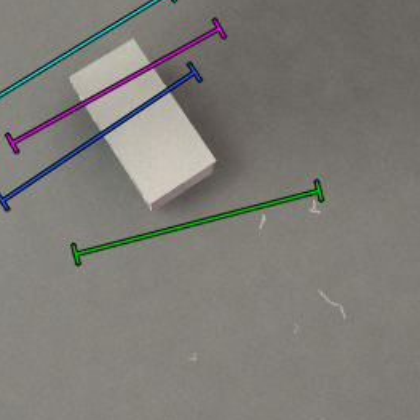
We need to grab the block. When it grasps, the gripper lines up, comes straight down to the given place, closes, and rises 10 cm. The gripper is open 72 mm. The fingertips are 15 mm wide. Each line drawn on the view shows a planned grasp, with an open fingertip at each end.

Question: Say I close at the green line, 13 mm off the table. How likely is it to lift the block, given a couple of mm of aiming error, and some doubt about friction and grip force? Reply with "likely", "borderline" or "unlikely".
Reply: unlikely
